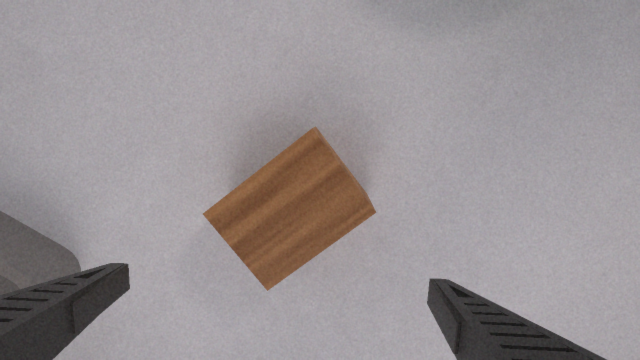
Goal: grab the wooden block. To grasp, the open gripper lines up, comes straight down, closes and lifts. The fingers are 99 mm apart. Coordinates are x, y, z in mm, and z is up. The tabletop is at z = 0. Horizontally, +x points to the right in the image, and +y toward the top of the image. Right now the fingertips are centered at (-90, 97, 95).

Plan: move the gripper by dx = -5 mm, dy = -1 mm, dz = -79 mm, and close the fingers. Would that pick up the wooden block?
No

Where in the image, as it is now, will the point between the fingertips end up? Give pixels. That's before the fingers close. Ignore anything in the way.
(289, 217)

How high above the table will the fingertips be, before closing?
15 mm

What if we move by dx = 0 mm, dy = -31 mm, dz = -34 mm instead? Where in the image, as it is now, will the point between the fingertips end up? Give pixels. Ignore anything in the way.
(290, 311)

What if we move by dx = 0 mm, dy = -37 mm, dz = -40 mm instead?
(292, 318)

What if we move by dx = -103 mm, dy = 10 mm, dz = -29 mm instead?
(40, 224)

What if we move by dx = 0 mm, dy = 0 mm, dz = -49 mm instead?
(292, 235)

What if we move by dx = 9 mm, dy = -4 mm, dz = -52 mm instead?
(312, 239)

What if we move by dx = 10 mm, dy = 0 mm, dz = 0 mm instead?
(306, 283)

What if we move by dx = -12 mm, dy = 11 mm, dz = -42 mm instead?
(263, 215)
